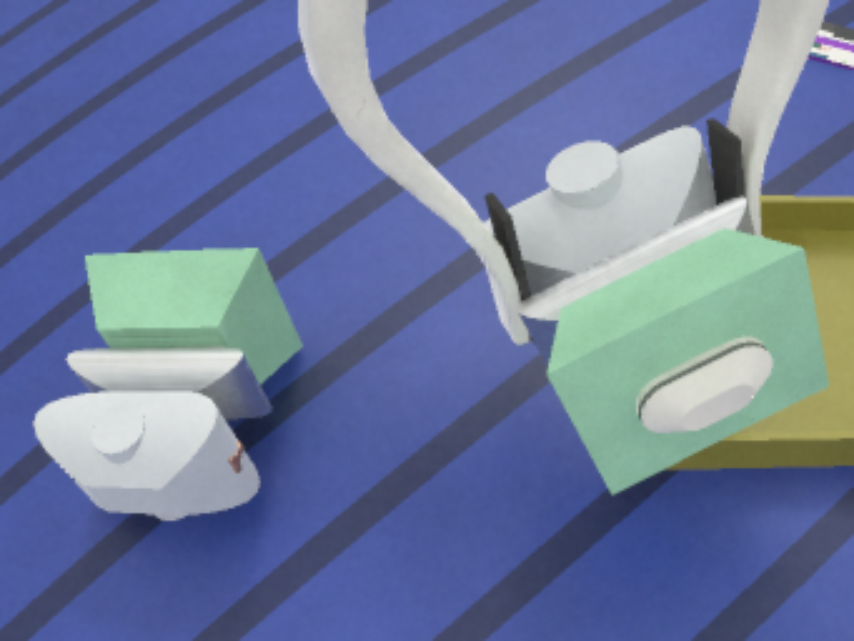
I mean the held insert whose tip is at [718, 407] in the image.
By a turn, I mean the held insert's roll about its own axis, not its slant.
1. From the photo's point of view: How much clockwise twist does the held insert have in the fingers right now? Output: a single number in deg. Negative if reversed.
-11.5
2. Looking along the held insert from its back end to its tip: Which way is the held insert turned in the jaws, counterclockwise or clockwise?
clockwise
